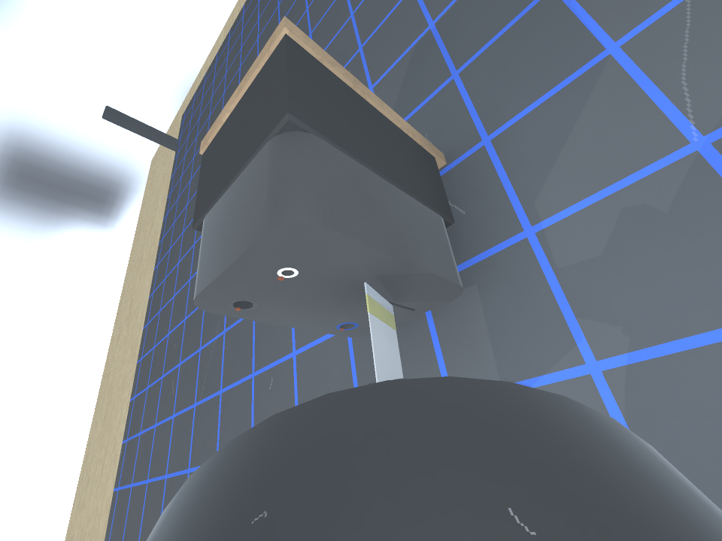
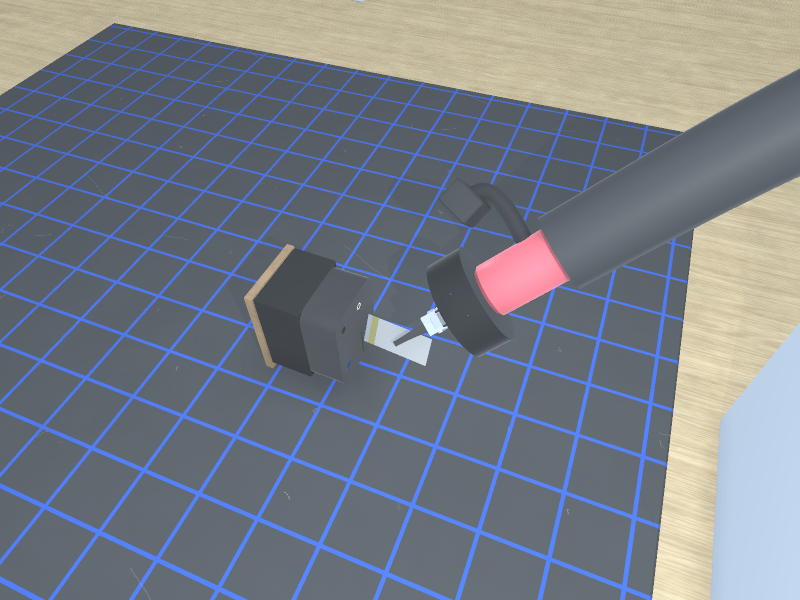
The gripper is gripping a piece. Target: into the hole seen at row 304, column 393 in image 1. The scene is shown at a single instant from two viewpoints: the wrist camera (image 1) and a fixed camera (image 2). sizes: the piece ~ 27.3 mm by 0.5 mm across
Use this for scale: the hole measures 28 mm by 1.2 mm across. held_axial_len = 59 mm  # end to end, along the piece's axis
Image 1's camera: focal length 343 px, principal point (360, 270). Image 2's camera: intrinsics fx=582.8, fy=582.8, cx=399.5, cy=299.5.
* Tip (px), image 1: (379, 295)
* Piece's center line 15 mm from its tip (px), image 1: (385, 337)
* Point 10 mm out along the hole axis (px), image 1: (398, 328)
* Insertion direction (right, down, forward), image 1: [-0.12, -0.87, 0.47]
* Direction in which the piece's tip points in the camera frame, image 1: [-0.10, -0.90, 0.43]
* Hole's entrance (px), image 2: (362, 341)
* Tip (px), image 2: (366, 327)
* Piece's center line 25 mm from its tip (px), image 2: (392, 338)
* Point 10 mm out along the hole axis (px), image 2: (372, 345)
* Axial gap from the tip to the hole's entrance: 2 mm
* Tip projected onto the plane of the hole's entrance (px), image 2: (364, 326)
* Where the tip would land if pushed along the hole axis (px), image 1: (379, 290)
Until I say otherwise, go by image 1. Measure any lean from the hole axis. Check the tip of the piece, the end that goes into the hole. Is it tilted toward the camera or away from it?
Toward the camera
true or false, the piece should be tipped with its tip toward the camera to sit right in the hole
false
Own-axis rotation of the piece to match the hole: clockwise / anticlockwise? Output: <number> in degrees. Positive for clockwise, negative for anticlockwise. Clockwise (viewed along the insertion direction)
-22
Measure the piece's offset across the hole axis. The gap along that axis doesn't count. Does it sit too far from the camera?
No.
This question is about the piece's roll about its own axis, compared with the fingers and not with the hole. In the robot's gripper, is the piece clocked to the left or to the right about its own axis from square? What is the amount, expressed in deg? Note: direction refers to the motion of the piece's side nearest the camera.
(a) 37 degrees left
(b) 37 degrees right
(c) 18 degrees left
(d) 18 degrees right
c
